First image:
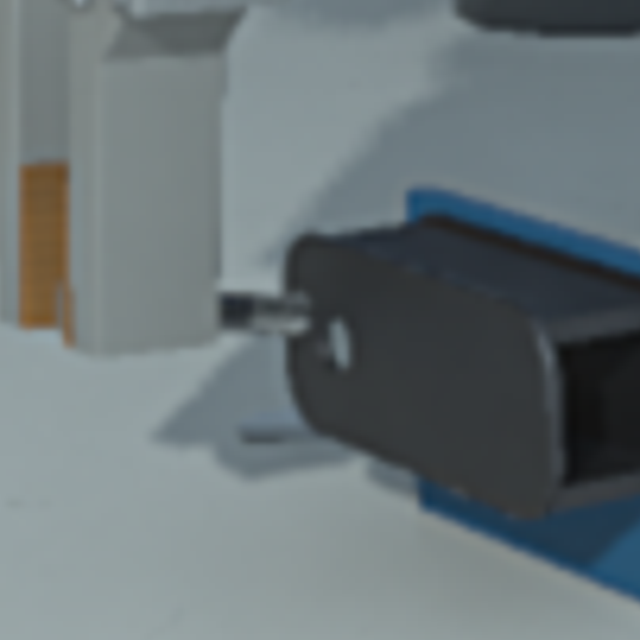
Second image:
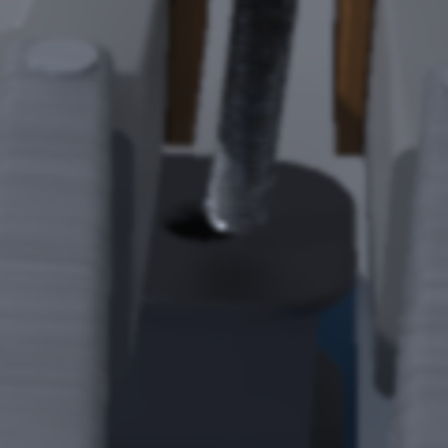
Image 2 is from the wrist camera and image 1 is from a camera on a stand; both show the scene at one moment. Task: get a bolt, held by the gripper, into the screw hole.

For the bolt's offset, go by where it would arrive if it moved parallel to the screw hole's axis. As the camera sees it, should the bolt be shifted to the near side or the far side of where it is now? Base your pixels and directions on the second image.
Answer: the far side
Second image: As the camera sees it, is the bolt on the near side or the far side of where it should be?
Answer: the near side
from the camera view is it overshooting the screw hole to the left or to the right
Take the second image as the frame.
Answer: to the right
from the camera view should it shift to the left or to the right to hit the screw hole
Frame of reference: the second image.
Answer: to the left
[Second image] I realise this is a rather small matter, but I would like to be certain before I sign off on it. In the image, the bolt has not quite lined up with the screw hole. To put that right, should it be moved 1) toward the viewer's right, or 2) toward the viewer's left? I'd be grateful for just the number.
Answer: 2
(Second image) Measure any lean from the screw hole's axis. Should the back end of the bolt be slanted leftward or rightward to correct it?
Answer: It should be slanted leftward.
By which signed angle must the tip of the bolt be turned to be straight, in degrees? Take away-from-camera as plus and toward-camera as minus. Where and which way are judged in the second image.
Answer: -10°
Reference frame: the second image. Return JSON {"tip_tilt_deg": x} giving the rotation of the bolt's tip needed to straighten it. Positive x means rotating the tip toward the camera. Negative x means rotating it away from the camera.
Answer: {"tip_tilt_deg": 10}
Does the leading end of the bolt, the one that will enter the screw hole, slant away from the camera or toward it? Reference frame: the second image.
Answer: away
